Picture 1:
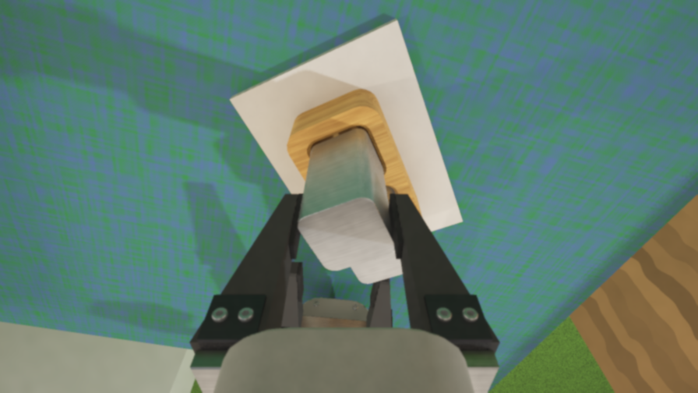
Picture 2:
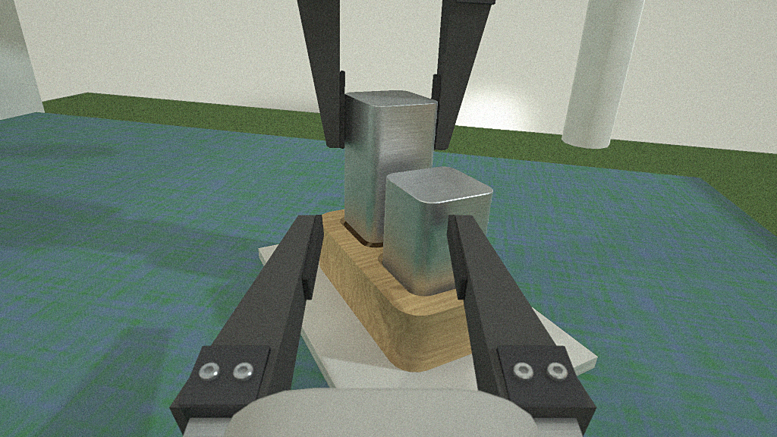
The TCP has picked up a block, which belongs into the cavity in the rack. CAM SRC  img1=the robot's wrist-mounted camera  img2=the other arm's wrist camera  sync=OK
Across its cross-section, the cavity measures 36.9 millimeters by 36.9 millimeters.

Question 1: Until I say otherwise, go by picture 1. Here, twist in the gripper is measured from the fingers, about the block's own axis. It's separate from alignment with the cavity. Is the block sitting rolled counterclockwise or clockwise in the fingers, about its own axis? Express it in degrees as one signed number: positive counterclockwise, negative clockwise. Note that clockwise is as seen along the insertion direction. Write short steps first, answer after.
Across its tip, its midline runs from (320, 172) to (375, 151)
Square in the fingers, that would run from (317, 161) to (377, 161)
So it's rolled about 24° counterclockwise
Answer: 24
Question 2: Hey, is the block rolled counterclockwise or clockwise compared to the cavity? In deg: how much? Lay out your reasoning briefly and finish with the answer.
Across its tip, its midline runs from (320, 172) to (375, 151)
Matched to the cavity, that would run from (320, 172) to (375, 151)
So it's rolled about 0°
Answer: 0°
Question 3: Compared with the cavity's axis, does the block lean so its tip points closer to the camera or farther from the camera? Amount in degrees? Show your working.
If it were straight, the block would be seen about 30° from end-on
It's seen about 30° from end-on
Its back end leans 30 - 30 = 0°
Answer: 0°
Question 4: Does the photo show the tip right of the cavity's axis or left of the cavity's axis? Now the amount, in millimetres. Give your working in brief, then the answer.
Tip at (347, 161), cavity at (347, 160)
Gap along the axis ≈ 1.2 mm
Pushed straight in, it lands at (347, 160)
Its miss has a component of 0.1 px right
Scale that way ≈ 1.64 px/mm
Offset = 0.1 / 1.64 = 0.1 mm
Answer: Right, 0.1 mm
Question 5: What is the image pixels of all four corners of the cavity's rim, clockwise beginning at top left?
(306, 147), (363, 123), (386, 173), (333, 193)
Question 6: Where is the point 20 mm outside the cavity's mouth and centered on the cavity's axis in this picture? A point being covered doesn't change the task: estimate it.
(347, 178)
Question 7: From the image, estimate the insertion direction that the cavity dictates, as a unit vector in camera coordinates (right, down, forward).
[0.00, -0.58, 0.81]
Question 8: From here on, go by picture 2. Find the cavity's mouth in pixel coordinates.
(384, 226)
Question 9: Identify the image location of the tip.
(384, 224)
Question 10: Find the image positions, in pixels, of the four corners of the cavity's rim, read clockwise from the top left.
(340, 218), (397, 208), (431, 234), (369, 247)
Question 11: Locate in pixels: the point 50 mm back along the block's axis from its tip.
(388, 133)
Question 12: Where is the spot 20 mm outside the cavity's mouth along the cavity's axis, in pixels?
(386, 192)
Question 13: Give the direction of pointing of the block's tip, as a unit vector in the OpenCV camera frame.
[-0.05, 0.90, 0.42]
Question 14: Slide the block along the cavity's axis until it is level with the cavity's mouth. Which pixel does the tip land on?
(384, 226)
